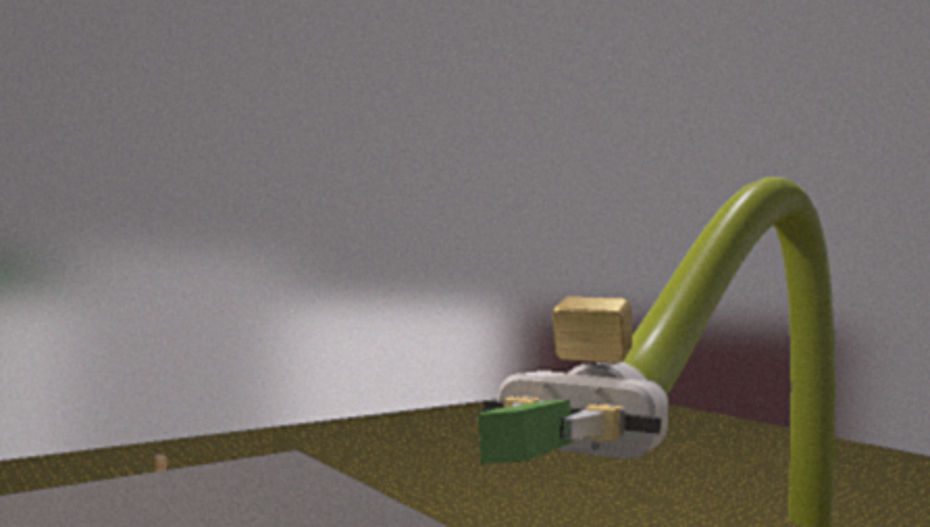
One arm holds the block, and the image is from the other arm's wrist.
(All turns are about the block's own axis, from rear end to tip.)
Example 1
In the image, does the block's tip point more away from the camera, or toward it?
Toward
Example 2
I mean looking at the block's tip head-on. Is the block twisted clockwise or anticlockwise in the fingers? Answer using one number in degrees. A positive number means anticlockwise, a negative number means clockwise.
+10
